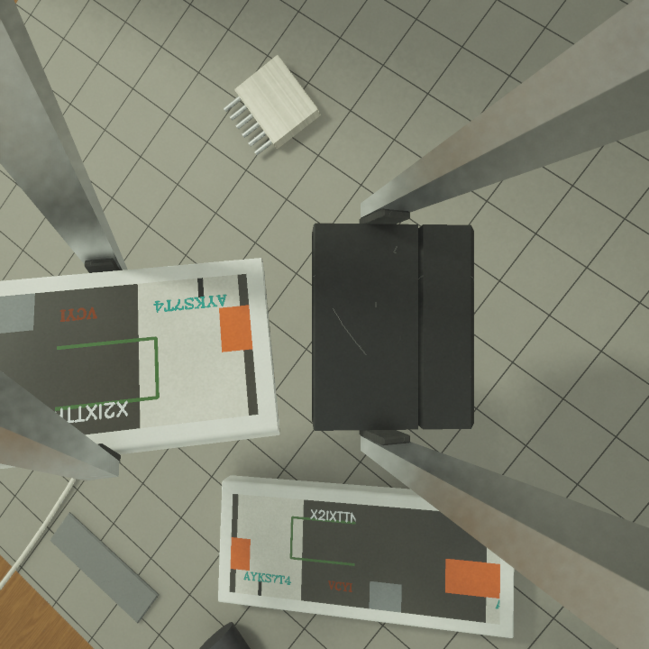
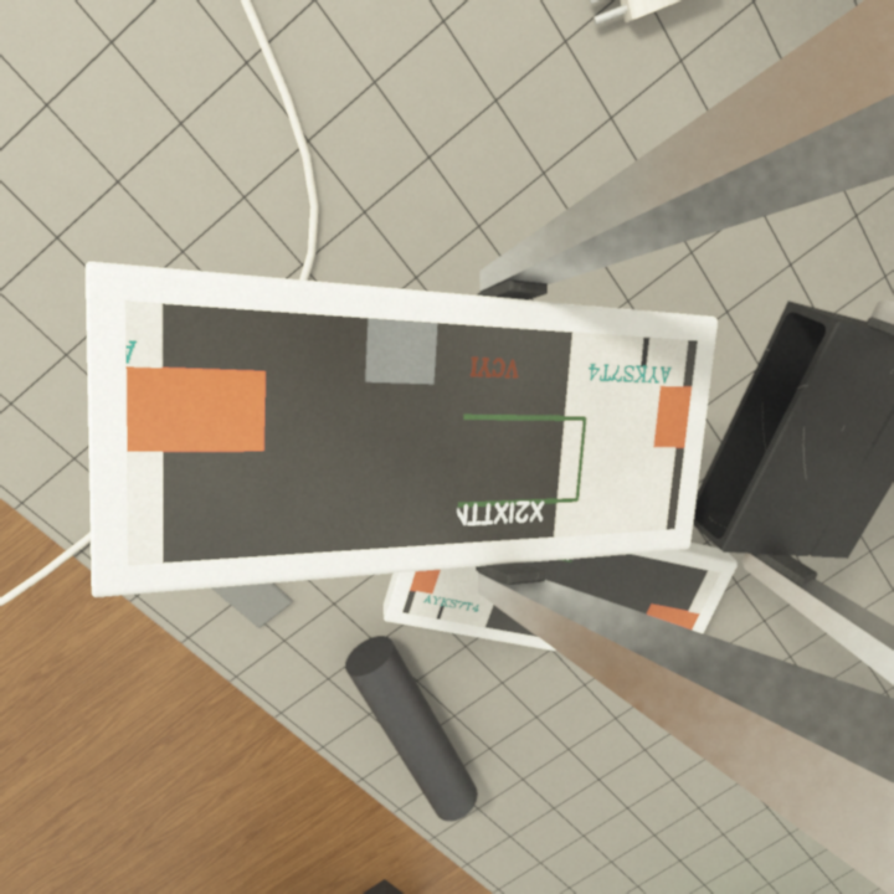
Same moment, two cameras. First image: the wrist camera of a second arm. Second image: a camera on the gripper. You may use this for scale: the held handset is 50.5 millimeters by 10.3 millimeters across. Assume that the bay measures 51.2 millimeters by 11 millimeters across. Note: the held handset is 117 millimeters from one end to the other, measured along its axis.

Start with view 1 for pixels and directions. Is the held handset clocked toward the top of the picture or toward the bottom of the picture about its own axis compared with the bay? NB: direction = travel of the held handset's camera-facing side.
up
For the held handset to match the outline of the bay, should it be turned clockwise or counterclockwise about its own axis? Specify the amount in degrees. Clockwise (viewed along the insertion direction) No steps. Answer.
clockwise, 17 degrees
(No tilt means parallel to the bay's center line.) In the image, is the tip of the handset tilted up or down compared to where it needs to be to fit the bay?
up
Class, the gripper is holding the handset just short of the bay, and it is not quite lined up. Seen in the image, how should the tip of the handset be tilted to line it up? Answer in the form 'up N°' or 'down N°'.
down 6°
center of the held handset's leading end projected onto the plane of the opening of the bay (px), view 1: [311, 344]
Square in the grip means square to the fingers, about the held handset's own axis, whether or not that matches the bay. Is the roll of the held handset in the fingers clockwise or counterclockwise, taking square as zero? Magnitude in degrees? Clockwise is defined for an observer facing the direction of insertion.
clockwise, 9 degrees
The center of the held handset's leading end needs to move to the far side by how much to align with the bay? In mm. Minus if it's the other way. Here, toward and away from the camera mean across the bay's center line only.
-5.7
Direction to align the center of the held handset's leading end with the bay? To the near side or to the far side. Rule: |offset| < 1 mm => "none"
near side
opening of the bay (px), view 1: [312, 326]
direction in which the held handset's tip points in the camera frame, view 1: [0.99, -0.10, 0.09]
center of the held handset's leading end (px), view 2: [687, 433]
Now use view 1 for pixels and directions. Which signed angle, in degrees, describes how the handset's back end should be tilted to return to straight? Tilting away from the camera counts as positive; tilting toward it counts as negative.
+2°
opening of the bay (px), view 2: [753, 429]
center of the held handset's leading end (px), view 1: [271, 344]
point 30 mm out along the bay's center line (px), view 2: [644, 413]
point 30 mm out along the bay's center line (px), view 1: [202, 326]
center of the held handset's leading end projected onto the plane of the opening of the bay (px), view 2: [726, 438]
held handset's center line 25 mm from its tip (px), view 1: [182, 353]
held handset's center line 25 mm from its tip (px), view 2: [592, 433]
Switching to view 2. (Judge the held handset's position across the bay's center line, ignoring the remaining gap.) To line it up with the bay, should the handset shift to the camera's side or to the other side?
the camera's side
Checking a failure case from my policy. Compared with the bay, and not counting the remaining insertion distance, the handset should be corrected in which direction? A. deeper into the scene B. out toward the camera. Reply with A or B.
B
